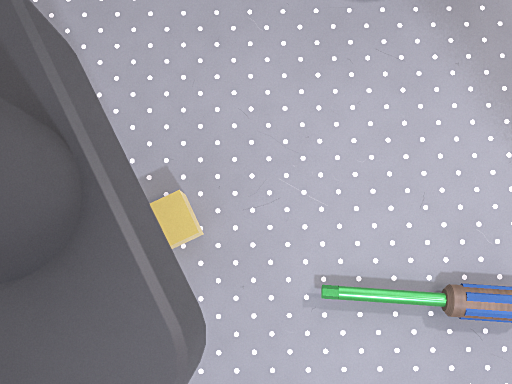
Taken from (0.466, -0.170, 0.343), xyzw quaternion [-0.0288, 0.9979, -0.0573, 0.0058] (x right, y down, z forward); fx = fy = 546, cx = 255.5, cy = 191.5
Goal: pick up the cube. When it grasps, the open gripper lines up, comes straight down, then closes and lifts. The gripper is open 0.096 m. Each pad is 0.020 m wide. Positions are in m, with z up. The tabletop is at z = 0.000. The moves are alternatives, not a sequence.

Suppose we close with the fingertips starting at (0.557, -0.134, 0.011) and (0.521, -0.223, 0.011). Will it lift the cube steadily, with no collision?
No.

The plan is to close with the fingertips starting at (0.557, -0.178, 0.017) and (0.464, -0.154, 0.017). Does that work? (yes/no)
no

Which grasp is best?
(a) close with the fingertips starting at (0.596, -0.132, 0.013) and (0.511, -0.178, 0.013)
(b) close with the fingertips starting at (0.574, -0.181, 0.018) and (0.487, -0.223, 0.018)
(b)

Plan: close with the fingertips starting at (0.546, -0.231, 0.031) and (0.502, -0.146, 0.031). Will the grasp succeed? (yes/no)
no

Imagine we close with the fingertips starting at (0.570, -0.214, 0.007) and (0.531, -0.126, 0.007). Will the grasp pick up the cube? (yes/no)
no

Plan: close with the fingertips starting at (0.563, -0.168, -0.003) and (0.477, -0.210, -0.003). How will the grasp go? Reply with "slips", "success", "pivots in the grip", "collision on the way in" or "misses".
collision on the way in
